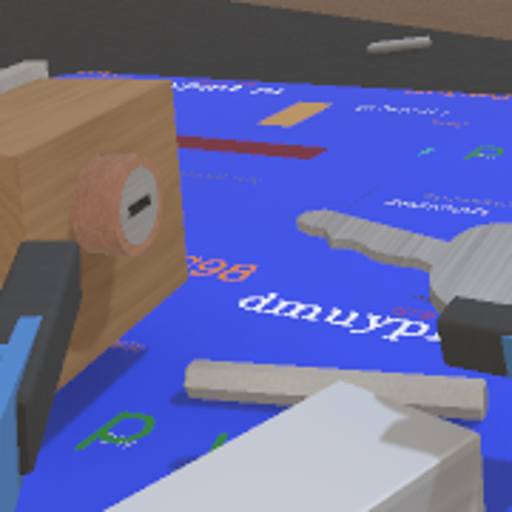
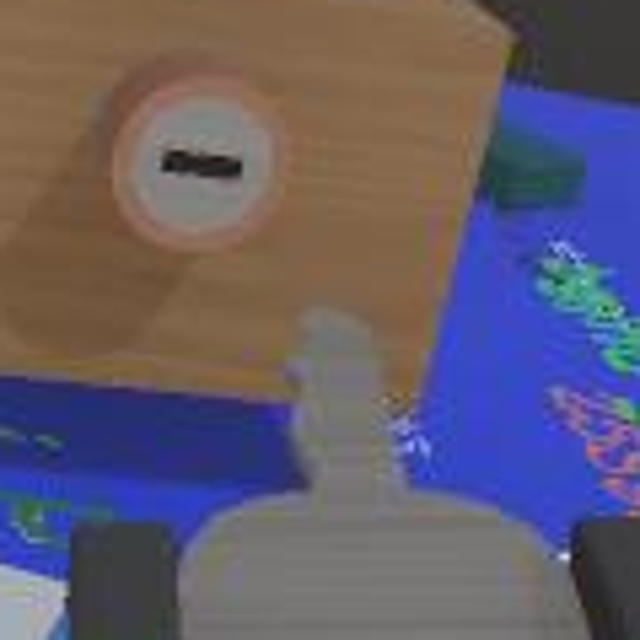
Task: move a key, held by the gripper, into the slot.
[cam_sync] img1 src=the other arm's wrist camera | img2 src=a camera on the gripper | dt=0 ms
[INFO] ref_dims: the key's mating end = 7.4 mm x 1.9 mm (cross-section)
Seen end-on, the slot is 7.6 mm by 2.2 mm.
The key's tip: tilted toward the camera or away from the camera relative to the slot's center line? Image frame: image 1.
away
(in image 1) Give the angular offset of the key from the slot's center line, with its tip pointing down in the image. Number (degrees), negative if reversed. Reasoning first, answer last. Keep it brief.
Tip at [299, 220]
30 mm back along its center line: [464, 266]
If it were straight, that would be at [473, 231]
The difference has a component of 35.0 px down in the image
At about 6.48 px/mm, that's 35.0 / 6.48 = 5.4 mm
Its tail end leans asin(5.4 / 30) = 10° that way, so its tip points up in the image
So: -10
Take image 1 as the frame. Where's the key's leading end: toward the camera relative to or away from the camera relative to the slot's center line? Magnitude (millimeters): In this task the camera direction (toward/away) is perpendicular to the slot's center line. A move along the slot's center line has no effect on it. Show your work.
Image 1: tip at [299, 220], slot at [139, 205]
Image 2: tip at [318, 317], slot at [202, 165]
Let g be the gap along the axis, d the offset away from image 1's camera, and s the offset downward in image 1
s ≈ 1.0 mm
In image 1 it looks 27.1 mm out along the axis: 0.88 g + 0.48 d = 27.1
In image 2 it looks 15.3 mm out along the axis: 0.4 g + 0.83 d + 0.39 s = 15.3
Solving: g = 28.5 mm, d = 4.2 mm
So: 4.2 mm away
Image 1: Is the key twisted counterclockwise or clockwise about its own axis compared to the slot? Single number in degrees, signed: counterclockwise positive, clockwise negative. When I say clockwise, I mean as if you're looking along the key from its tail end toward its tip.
12
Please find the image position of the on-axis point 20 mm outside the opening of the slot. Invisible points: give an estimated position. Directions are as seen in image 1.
[243, 211]
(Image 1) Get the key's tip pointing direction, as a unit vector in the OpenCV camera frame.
[-0.87, -0.13, 0.48]
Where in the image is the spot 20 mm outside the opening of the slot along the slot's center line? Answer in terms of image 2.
[256, 245]
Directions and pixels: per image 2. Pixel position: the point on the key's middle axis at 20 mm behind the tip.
[346, 457]
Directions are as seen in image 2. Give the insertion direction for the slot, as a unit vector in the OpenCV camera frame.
[-0.24, -0.27, 0.93]
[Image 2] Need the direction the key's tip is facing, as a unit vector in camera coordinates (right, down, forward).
[-0.07, -0.37, 0.93]
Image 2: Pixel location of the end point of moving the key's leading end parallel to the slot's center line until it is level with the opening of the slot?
[232, 193]
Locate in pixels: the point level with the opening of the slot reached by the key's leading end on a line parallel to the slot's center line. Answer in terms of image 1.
[150, 211]
